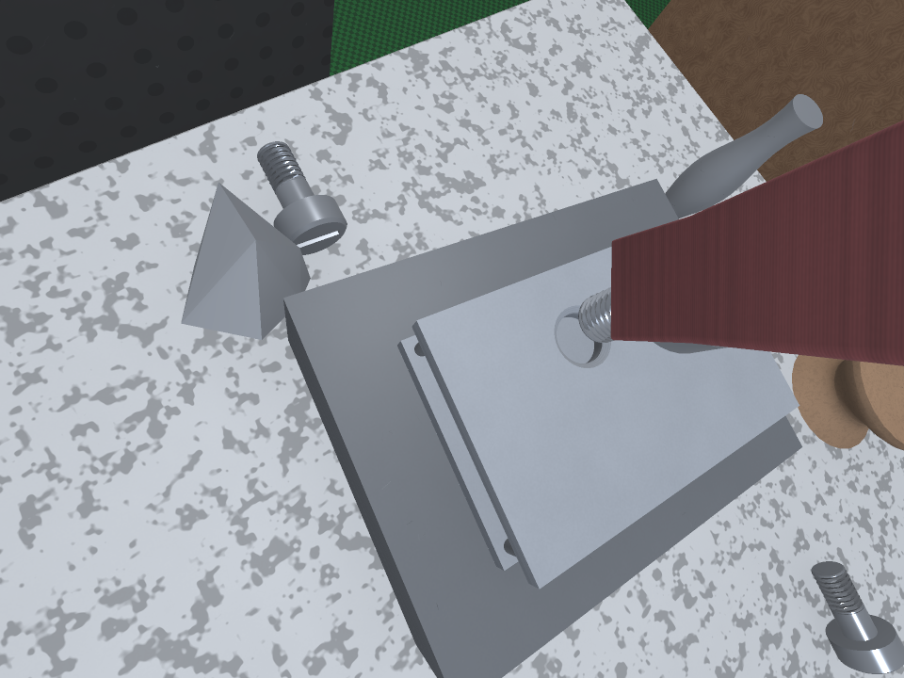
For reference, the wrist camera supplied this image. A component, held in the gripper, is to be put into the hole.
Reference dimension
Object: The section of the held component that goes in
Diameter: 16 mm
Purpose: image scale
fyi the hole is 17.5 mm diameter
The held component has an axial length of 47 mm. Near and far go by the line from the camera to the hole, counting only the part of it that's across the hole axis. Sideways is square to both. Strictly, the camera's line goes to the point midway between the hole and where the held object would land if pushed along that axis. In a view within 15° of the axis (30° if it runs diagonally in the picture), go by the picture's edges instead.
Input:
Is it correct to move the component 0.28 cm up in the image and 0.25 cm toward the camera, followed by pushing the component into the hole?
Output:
Not yet. That move goes the wrong way. Tilt the component's rear end 5° up in the image and 5° away from the camera, pivoting on its tip. Move the component 0.28 cm down in the image and 0.25 cm toward the camera. Then guide it straight in.
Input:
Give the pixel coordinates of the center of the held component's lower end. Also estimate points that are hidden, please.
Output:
[599, 319]
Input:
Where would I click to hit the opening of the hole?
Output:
[583, 336]
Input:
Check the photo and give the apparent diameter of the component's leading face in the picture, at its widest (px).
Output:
46
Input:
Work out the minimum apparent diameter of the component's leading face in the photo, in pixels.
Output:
39
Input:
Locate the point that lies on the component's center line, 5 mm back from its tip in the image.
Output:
[608, 316]
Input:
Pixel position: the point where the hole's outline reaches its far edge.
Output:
[602, 327]
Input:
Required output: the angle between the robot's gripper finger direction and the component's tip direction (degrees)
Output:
10
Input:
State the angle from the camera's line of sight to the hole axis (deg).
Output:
37
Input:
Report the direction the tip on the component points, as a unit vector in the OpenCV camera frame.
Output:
[-0.26, 0.15, 0.95]
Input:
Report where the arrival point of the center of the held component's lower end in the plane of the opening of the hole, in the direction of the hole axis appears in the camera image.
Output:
[584, 326]
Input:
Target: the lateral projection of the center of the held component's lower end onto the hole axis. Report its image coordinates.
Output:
[597, 329]
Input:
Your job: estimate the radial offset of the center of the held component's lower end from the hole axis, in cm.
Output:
0.37
